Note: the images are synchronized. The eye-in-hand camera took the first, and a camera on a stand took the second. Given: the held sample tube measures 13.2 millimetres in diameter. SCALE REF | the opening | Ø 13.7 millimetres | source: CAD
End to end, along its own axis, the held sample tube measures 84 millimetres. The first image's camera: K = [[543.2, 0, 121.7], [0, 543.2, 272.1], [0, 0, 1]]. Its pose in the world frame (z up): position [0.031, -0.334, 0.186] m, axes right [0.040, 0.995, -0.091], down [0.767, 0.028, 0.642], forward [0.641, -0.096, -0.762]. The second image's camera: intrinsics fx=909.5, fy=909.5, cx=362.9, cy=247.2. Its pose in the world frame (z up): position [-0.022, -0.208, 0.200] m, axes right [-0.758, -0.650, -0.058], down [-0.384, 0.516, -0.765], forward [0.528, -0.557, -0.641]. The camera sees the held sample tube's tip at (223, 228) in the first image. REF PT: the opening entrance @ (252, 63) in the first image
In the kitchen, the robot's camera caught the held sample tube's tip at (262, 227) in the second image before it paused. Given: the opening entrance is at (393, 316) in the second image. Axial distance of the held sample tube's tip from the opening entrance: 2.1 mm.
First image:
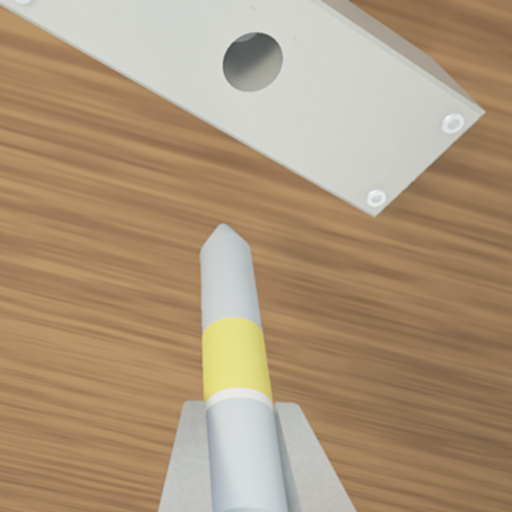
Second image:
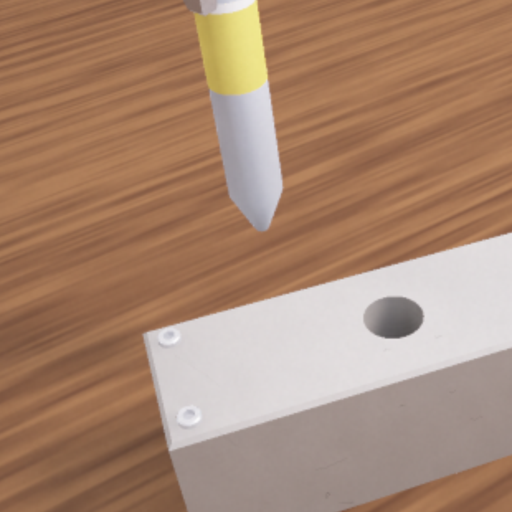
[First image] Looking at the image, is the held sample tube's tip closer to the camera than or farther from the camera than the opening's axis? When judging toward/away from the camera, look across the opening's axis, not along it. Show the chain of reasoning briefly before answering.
The first image: tip at (223, 228), opening at (252, 63)
The second image: tip at (262, 227), opening at (393, 316)
Let g be the gap along the axis, d the offset away from the first image's camera, and s the offset to the right in the first image
s ≈ -12.9 mm
In the first image it looks 39.3 mm out along the axis: 0.34 g + 0.93 d + 0.13 s = 39.3
In the second image it looks 24.0 mm out along the axis: 0.72 g + 0.34 d - 0.61 s = 24.0
Solving: g = 1.9 mm, d = 43.4 mm
Final answer: farther
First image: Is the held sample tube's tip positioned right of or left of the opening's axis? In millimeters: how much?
left, 12.9 mm
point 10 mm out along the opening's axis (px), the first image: (256, 79)
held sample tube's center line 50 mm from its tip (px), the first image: (234, 366)
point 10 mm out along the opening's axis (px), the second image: (391, 283)
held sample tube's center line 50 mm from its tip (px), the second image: (231, 46)
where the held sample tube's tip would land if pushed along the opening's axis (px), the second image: (263, 234)
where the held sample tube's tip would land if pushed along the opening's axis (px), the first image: (222, 224)
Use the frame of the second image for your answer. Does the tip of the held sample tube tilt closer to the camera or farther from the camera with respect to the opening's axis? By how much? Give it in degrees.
0°
